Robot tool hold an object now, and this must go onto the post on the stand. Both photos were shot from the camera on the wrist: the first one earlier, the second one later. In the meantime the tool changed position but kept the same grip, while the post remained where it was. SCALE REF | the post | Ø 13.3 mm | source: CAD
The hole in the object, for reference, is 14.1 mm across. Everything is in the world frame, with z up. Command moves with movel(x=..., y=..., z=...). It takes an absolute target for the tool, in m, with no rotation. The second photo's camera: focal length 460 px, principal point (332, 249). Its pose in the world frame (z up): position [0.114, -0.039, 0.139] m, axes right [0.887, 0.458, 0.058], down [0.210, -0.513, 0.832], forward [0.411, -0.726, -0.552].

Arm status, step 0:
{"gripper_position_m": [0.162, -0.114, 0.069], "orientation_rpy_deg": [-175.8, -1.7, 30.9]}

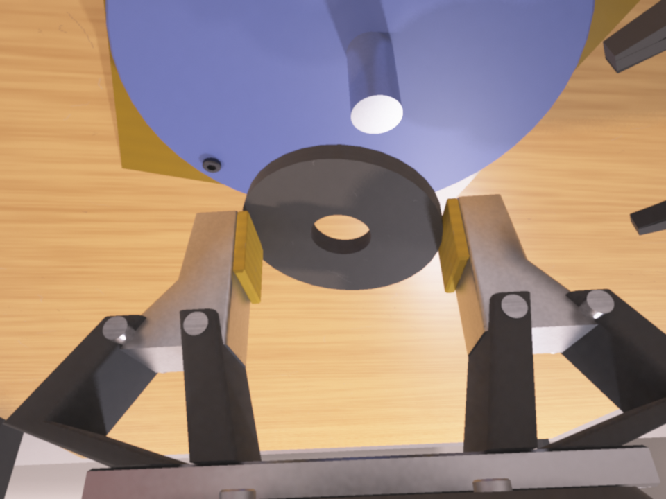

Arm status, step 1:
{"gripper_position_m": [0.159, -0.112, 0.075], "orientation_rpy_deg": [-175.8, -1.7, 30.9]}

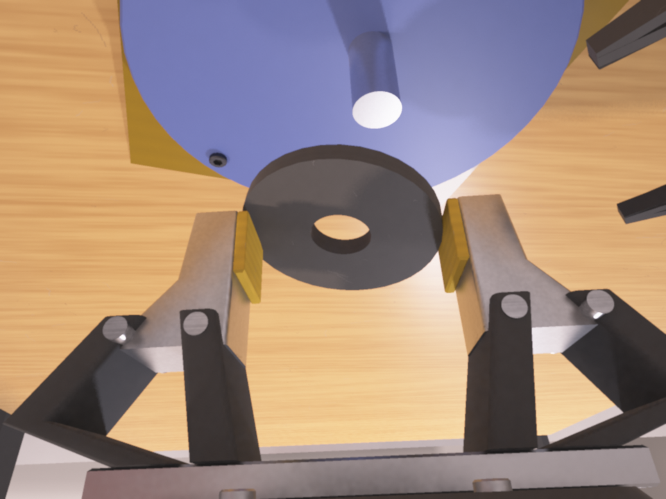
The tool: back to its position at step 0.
movel(x=0.162, y=-0.114, z=0.069)
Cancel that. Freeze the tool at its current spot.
movel(x=0.159, y=-0.112, z=0.075)
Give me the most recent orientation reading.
[-175.8, -1.7, 30.9]
